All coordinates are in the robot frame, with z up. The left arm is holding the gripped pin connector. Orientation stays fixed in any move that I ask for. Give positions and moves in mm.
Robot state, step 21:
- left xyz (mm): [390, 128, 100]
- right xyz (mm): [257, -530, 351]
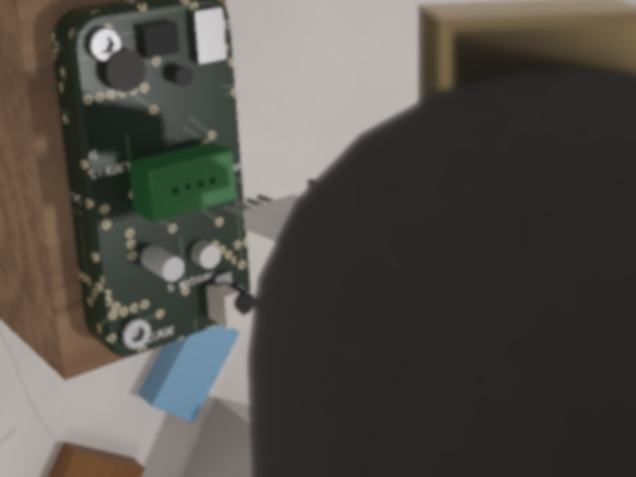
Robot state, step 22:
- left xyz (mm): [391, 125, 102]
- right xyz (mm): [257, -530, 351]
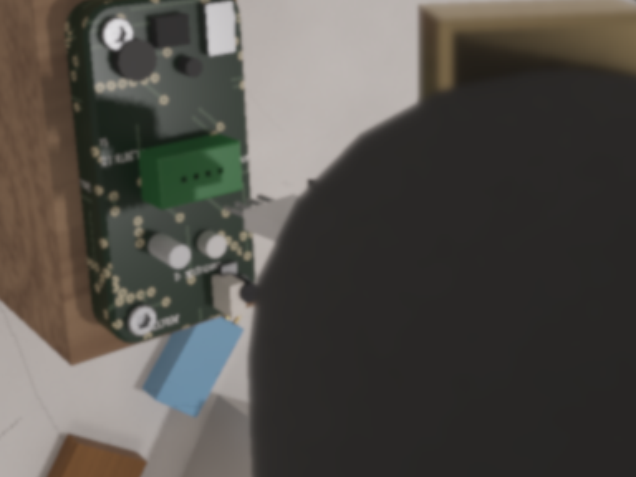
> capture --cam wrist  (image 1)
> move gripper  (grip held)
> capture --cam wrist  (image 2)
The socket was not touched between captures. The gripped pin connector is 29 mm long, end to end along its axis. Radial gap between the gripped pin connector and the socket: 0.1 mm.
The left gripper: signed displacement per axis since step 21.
[1, -3, 2]
